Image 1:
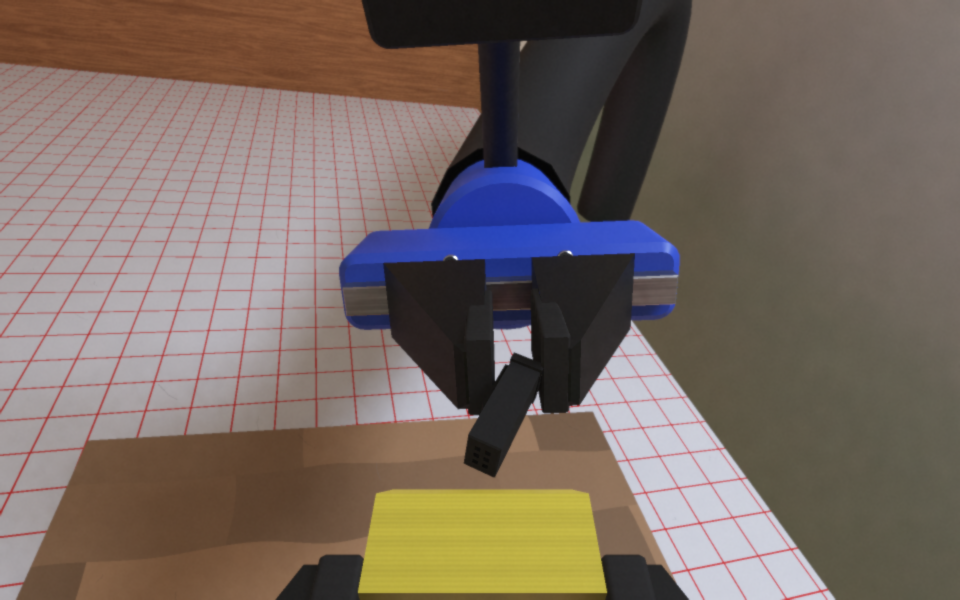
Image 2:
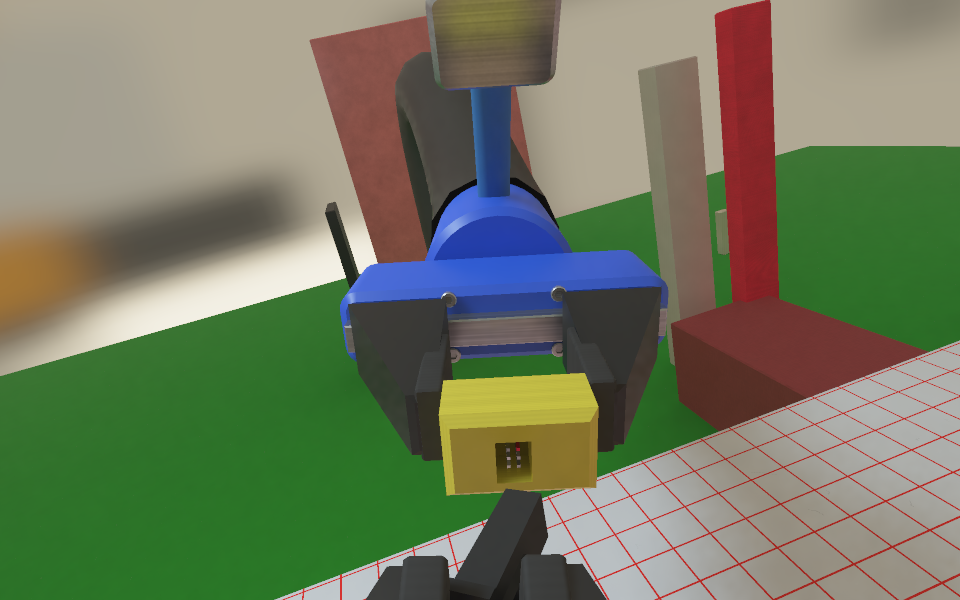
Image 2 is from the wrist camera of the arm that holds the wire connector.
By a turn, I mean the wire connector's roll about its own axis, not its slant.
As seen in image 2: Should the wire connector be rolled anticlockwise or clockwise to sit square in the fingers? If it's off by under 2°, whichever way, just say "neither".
Clockwise

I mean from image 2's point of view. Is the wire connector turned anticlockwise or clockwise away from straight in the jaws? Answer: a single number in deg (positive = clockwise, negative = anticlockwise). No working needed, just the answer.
-10

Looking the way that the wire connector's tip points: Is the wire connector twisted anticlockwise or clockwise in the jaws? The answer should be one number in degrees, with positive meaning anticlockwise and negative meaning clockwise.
10

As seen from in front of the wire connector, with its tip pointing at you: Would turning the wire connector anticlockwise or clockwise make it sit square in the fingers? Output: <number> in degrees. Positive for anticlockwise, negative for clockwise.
10
